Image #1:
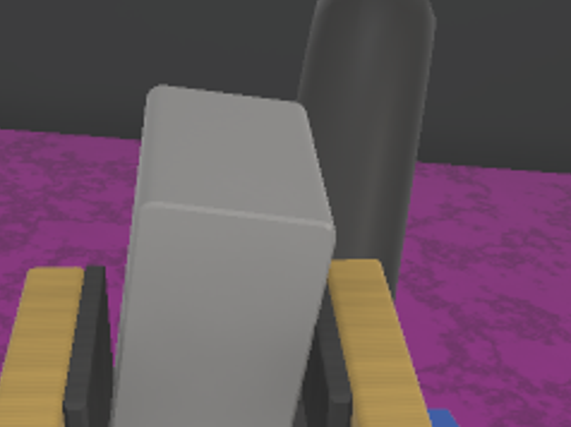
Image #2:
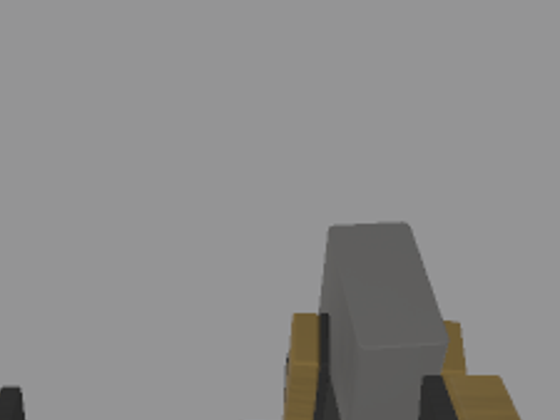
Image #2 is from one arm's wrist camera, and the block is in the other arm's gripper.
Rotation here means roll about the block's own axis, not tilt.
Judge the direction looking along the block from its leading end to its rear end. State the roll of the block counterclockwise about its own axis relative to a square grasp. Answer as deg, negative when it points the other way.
9.3
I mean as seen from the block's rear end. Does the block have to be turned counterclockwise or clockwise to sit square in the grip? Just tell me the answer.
Counterclockwise
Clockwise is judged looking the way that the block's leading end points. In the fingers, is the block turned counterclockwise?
No
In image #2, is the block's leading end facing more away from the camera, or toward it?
Toward
